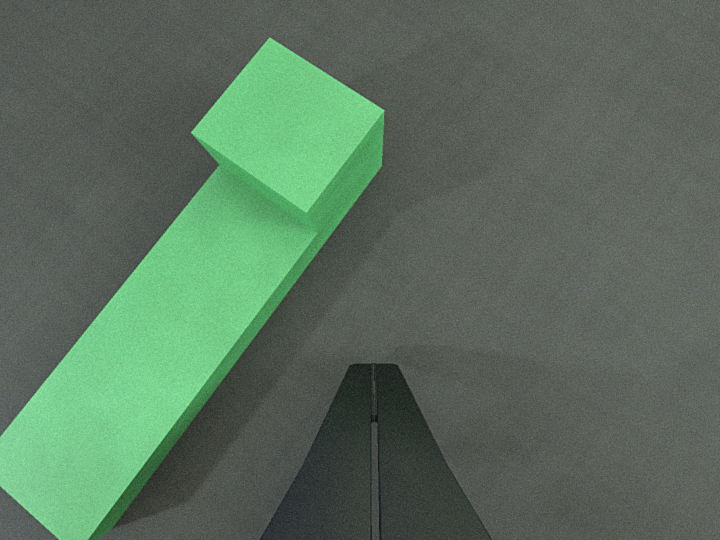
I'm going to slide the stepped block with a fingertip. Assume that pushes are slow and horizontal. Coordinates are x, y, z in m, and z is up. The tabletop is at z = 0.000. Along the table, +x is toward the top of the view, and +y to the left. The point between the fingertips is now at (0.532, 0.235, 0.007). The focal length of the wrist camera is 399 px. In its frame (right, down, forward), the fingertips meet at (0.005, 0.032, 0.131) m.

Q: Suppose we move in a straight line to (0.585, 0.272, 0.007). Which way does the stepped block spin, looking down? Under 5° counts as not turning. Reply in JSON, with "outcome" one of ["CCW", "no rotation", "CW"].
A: {"outcome": "CCW"}

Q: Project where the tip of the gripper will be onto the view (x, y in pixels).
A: (268, 213)

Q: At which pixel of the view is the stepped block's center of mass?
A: (222, 263)

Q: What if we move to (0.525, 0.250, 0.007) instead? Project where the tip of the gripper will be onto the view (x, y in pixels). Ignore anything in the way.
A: (329, 389)

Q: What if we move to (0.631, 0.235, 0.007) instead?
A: (372, 92)
